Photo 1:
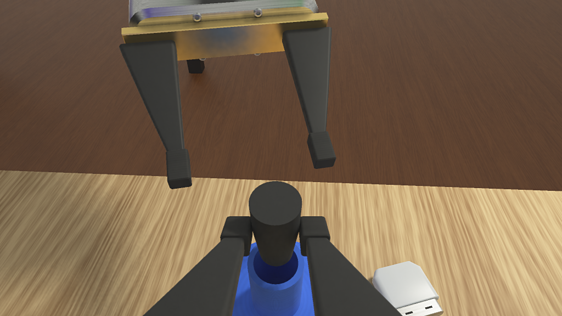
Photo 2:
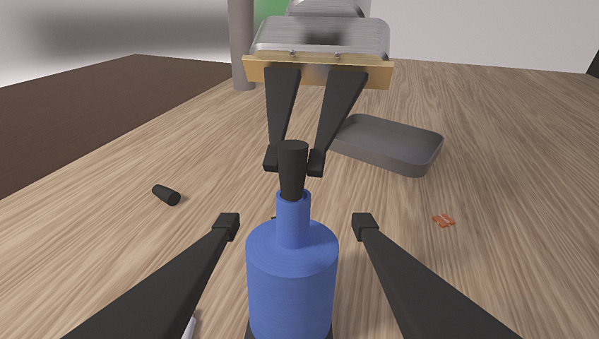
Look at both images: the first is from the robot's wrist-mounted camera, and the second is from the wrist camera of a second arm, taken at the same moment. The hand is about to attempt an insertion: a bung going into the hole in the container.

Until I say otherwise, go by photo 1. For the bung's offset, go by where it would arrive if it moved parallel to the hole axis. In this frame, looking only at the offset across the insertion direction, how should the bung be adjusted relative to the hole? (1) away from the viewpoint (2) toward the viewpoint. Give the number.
2
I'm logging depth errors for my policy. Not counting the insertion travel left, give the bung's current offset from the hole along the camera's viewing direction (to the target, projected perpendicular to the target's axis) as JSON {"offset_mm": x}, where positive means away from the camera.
{"offset_mm": 4.6}
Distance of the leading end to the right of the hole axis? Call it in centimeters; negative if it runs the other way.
0.03
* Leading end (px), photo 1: x=276, y=250
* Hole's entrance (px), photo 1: x=275, y=262
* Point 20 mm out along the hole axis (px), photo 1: x=275, y=238
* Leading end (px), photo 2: x=291, y=195
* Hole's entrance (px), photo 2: x=293, y=194
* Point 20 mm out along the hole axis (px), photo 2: x=294, y=167
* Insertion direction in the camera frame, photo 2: [-0.03, 0.91, 0.41]
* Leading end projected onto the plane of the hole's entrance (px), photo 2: x=291, y=197
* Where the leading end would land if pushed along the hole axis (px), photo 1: x=276, y=252
